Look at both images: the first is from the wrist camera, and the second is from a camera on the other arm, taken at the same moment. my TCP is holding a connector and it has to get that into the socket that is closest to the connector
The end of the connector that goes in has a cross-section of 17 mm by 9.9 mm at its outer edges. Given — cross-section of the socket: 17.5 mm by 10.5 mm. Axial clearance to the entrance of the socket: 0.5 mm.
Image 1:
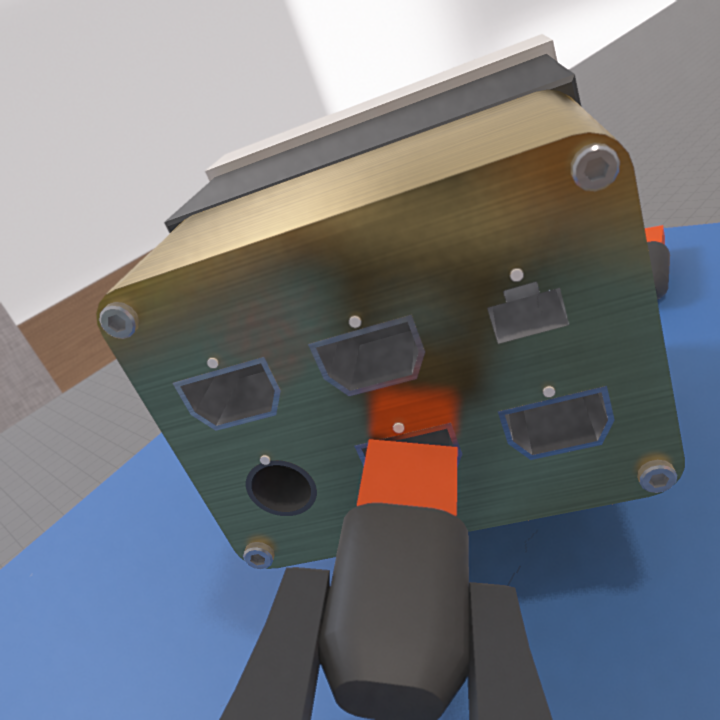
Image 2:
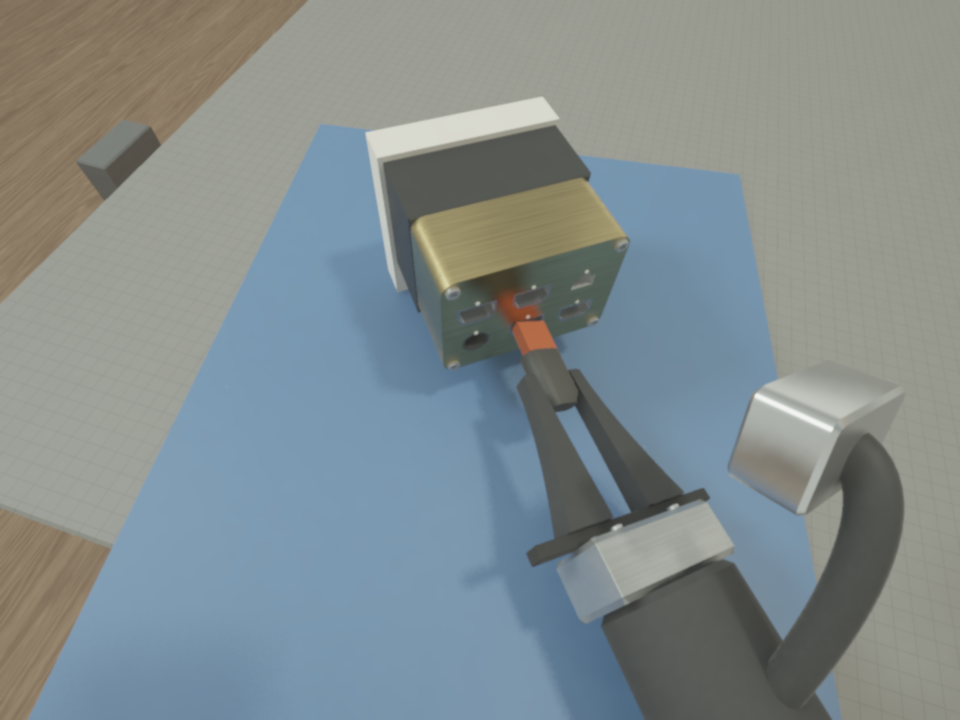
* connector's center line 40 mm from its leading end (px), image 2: (555, 392)
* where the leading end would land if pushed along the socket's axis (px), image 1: (411, 460)
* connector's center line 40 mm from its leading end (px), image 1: (393, 645)
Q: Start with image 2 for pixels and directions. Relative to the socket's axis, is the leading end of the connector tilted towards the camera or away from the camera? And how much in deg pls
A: towards, 1°
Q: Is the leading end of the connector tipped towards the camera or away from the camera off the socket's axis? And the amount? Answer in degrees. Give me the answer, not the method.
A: towards, 1°
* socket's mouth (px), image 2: (526, 325)
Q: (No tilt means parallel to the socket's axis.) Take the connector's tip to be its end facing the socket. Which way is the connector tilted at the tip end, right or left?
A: Right
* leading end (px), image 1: (411, 461)
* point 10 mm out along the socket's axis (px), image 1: (409, 493)
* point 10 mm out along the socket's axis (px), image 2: (533, 340)
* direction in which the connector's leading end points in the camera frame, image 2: [-0.33, -0.83, 0.45]
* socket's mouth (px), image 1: (411, 459)
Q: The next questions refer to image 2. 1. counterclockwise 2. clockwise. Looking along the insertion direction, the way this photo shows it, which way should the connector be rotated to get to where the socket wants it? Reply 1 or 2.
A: 1
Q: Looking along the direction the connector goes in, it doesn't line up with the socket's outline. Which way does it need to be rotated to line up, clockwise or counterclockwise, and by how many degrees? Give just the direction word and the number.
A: counterclockwise 21
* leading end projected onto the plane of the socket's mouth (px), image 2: (525, 326)
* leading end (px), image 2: (526, 326)
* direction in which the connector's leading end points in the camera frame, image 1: [0.13, -0.54, 0.83]
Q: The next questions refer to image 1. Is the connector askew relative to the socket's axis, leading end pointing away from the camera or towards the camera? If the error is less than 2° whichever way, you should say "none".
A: towards
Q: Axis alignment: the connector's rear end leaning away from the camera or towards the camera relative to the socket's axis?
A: away
